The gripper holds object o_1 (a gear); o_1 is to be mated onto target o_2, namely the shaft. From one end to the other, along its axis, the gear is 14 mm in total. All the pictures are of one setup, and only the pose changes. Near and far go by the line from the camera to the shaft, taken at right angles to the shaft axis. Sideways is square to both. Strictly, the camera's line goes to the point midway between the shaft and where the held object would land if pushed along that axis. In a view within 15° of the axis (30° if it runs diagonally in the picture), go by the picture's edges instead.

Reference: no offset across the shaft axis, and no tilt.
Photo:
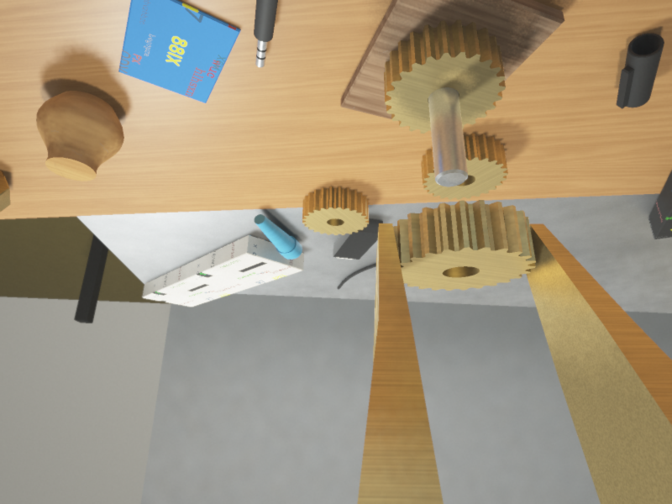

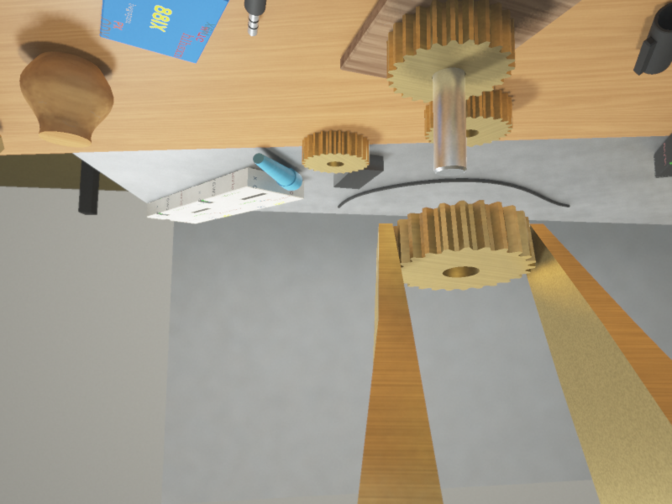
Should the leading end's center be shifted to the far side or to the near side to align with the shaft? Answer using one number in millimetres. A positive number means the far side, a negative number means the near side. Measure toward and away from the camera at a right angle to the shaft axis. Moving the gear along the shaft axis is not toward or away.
+4.8
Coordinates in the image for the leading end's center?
(456, 230)
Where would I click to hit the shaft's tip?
(450, 172)
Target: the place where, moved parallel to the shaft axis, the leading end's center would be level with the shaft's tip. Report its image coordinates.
(455, 168)

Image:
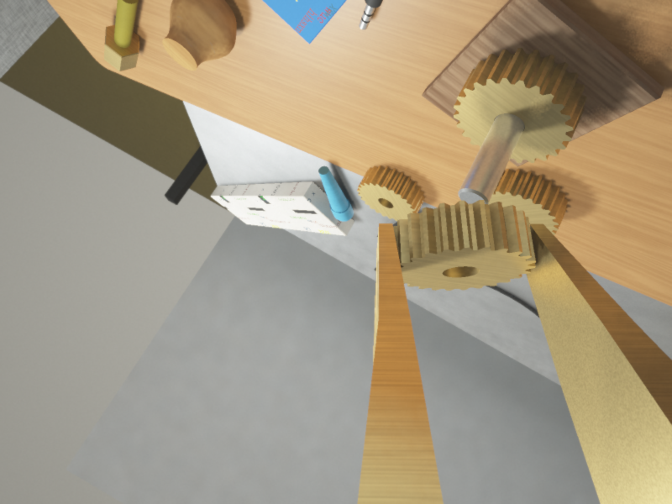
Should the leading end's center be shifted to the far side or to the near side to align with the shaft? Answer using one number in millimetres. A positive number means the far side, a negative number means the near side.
+5.5
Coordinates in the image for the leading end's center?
(456, 230)
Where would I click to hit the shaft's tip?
(472, 199)
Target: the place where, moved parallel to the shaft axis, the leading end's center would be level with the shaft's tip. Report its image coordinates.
(475, 192)

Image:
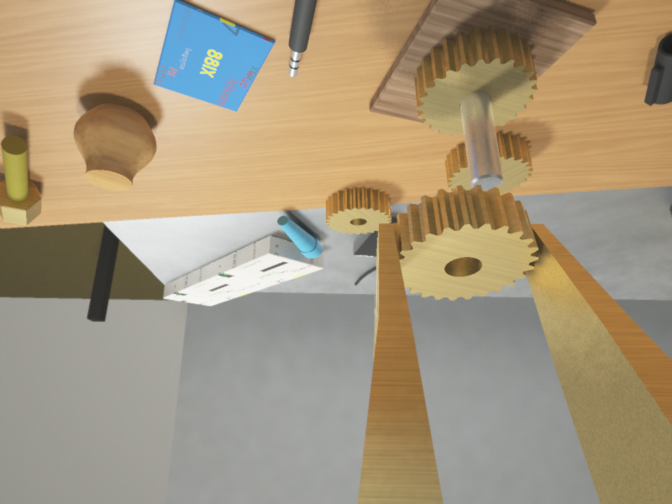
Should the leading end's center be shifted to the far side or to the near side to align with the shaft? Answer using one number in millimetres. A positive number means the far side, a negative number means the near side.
+7.4
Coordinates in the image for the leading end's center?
(456, 230)
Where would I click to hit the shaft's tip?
(487, 183)
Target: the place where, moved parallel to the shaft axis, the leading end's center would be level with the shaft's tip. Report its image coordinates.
(450, 179)

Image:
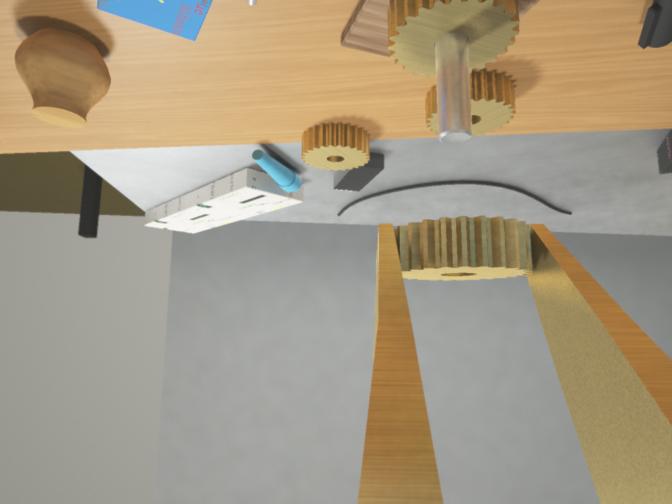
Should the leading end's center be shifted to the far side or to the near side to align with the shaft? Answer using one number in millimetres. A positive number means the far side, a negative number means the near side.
-2.1
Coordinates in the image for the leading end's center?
(456, 231)
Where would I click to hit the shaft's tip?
(455, 138)
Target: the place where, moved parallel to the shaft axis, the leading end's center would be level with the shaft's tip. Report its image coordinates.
(453, 141)

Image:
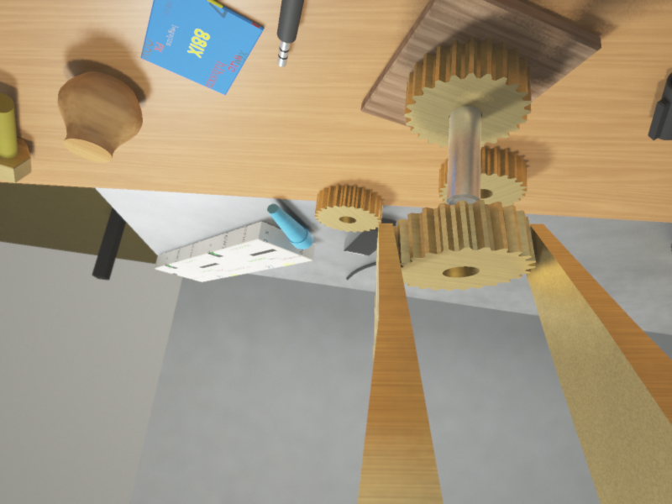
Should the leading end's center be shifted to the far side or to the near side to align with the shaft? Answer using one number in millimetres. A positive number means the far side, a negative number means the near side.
+0.9
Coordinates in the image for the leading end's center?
(456, 230)
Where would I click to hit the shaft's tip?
(463, 203)
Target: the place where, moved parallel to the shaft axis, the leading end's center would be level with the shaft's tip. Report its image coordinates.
(457, 202)

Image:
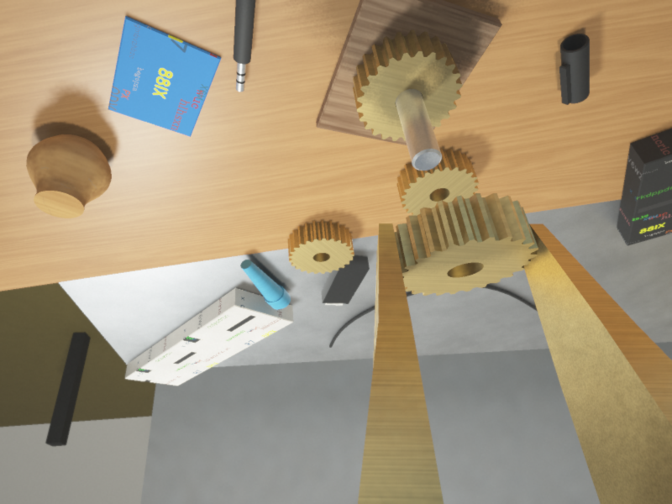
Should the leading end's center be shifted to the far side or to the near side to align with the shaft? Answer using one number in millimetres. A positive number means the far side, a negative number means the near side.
-0.9
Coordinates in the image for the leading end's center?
(454, 230)
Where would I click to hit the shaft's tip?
(427, 161)
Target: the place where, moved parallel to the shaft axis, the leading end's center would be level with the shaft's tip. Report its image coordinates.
(432, 161)
